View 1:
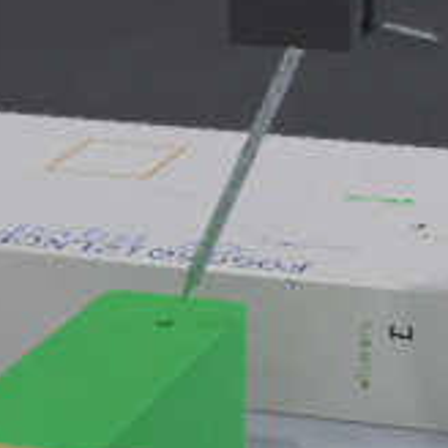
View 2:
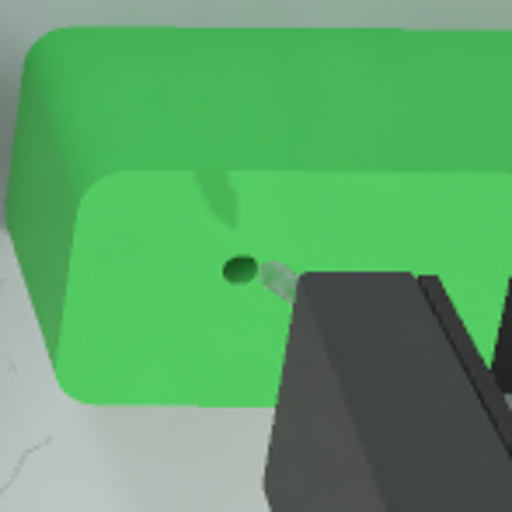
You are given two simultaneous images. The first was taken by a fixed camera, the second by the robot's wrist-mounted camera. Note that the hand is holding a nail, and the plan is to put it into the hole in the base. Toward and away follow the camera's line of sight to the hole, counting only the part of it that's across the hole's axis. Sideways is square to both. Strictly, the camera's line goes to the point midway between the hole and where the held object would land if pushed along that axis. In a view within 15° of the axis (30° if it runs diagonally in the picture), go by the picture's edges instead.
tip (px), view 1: (182, 299)
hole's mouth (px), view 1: (164, 323)
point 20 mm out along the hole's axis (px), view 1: (165, 164)
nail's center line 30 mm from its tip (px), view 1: (279, 84)
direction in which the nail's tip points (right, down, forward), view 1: [-0.38, 0.89, 0.25]
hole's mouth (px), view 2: (240, 270)
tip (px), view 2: (261, 267)
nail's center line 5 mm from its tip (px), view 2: (282, 281)
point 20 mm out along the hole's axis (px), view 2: (320, 449)
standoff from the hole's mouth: 3.3 mm
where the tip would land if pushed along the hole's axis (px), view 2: (248, 239)
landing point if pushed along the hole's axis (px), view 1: (182, 326)

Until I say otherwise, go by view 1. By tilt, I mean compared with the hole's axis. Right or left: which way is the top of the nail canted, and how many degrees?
Right, 21.9 degrees

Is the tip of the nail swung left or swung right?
It's swung left.

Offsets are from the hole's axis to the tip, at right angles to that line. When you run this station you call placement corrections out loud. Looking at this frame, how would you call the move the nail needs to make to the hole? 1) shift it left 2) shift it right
1

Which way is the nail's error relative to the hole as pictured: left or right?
Right

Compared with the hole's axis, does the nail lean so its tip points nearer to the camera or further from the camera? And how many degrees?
further, 6.6 deg

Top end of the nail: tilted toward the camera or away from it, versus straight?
Toward

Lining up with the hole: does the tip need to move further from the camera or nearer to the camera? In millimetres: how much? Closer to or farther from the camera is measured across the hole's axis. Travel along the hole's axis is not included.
further, 1.0 mm

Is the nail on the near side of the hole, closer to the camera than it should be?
Yes
